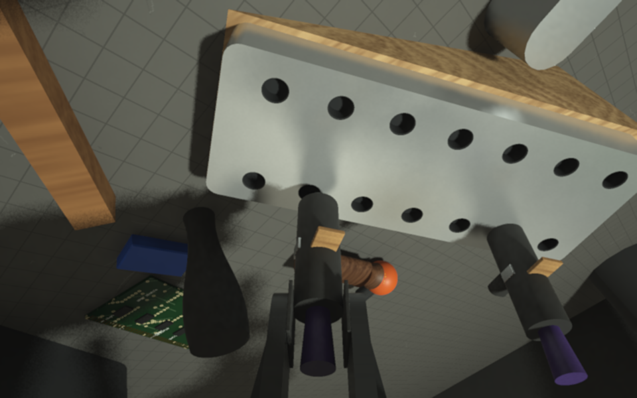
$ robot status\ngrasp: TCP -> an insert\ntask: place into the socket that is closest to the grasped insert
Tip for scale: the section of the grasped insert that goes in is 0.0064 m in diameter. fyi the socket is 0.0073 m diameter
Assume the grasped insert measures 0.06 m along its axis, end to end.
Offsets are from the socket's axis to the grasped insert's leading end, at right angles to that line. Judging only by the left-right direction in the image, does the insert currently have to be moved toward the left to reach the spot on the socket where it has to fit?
Yes
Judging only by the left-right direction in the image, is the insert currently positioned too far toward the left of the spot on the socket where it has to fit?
No
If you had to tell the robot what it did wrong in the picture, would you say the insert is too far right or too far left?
I'd say it's too far right.
